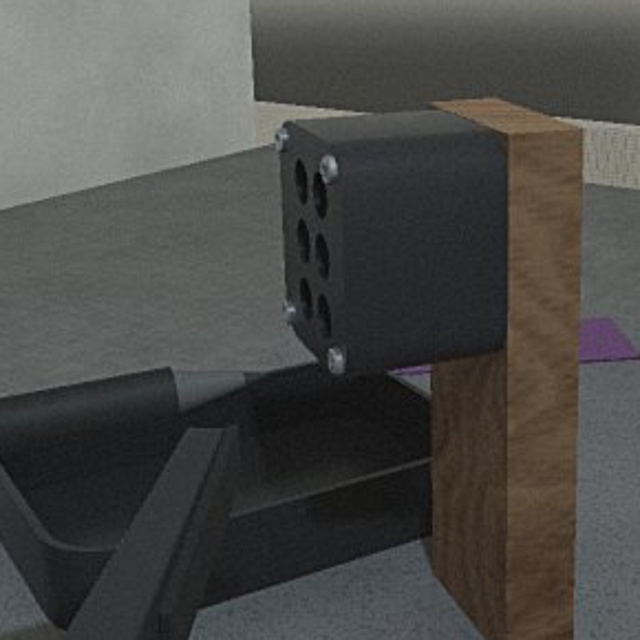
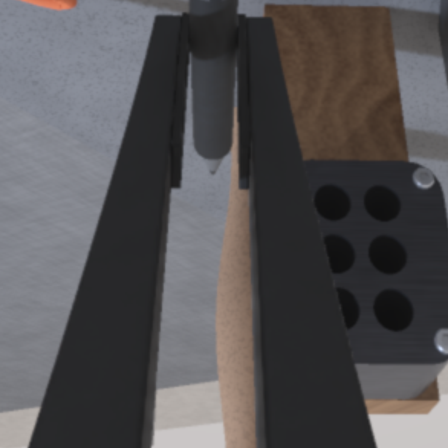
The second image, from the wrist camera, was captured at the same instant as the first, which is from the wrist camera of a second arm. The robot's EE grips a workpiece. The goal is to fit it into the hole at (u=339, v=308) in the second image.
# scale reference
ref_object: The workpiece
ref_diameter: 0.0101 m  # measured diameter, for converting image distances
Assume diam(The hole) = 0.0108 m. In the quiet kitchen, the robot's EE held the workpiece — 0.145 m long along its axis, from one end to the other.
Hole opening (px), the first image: (319, 194)
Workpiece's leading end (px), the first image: (265, 374)
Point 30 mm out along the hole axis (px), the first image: (185, 208)
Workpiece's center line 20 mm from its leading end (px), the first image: (163, 394)
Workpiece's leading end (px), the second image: (212, 173)
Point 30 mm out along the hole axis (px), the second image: (354, 271)
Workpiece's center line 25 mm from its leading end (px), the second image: (213, 128)
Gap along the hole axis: 23.1 mm
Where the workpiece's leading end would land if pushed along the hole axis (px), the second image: (211, 206)
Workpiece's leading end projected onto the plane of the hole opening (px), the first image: (375, 357)
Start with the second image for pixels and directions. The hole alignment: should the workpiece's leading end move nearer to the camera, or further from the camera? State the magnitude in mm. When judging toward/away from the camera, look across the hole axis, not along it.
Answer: 19.2 mm nearer
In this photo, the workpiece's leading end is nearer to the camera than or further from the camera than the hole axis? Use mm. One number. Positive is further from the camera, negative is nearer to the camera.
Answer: 19.2
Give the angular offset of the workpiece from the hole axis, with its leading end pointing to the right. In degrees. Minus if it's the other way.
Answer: 1
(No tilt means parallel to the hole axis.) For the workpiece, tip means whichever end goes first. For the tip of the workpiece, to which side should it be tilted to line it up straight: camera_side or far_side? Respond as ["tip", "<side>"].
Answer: ["tip", "far_side"]
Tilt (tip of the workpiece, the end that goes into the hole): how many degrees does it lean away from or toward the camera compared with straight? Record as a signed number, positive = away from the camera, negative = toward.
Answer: -2°
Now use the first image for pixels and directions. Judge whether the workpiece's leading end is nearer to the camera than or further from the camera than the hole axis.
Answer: Nearer
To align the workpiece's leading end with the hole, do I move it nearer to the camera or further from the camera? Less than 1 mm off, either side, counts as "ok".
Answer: Further
